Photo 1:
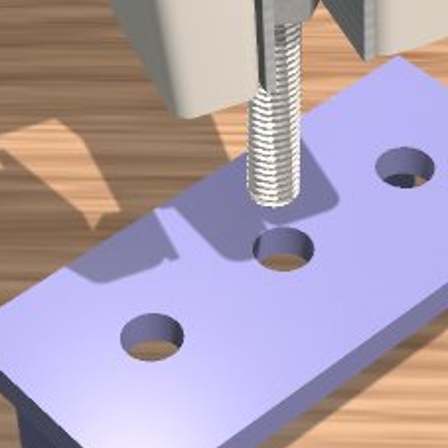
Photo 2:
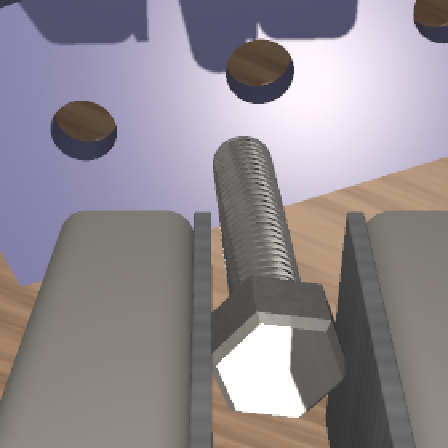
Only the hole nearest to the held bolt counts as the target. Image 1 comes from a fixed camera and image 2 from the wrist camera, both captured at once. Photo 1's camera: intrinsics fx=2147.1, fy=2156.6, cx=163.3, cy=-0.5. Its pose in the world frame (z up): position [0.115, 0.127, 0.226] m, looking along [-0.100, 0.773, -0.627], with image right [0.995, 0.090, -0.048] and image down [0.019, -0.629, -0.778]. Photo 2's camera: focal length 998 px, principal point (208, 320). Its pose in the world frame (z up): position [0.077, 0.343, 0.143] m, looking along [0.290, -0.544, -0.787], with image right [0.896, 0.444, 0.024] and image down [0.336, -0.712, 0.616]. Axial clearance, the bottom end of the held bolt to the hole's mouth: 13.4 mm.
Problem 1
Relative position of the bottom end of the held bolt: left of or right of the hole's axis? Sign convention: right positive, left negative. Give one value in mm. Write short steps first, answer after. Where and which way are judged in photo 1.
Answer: Tip at (273, 191), hole at (283, 249)
Gap along the axis ≈ 13.4 mm
Pushed straight in, it lands at (275, 274)
Its miss has a component of 8.9 px left
Scale that way ≈ 8.51 px/mm
Offset = 8.9 / 8.51 = 1.0 mm
Answer: -1.0
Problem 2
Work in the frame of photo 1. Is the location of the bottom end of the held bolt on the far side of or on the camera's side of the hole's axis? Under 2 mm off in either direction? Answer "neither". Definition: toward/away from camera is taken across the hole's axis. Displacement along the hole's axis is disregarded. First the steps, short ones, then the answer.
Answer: Photo 1: tip at (273, 191), hole at (283, 249)
Photo 2: tip at (241, 162), hole at (259, 72)
Let g be the gap along the axis, d the offset away from photo 1's camera, and s the offset to the right in photo 1
s ≈ -1.1 mm
In photo 1 it looks 6.5 mm out along the axis: 0.7 g + 0.71 d = 6.5
In photo 2 it looks 8.1 mm out along the axis: 0.41 g - 0.77 d + 0.49 s = 8.1
Solving: g = 13.4 mm, d = -4.1 mm
Answer: Camera's side
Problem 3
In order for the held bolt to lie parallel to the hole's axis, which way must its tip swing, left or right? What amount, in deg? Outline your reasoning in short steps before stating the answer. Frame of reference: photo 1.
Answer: Tip at (273, 191)
20 mm back along its center line: (274, 51)
If it were straight, that would be at (270, 55)
The difference has a component of 4.2 px right
At about 9.32 px/mm, that's 4.2 / 9.32 = 0.5 mm
Its rear end leans asin(0.5 / 20) = 1° that way, so its tip points left
Answer: Right, 1°
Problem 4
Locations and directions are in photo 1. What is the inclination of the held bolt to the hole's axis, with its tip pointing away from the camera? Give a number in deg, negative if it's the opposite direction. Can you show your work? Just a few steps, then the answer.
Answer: If it were straight, the held bolt would be seen about 46° from end-on
It's seen about 48° from end-on
Its rear end leans 48 - 46 = 2° away from the camera, so its tip points towards the camera
Answer: -2
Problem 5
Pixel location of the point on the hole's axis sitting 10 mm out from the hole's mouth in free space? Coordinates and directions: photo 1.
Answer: (282, 187)
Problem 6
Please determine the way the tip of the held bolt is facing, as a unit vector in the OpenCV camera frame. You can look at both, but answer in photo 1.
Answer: [0.03, 0.80, 0.60]
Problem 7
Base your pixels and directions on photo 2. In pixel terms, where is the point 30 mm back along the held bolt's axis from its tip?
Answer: (276, 352)
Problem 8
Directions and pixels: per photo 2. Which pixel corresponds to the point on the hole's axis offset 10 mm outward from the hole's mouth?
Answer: (266, 115)
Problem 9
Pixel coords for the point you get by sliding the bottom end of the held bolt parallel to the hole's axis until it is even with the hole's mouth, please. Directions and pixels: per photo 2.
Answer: (235, 101)
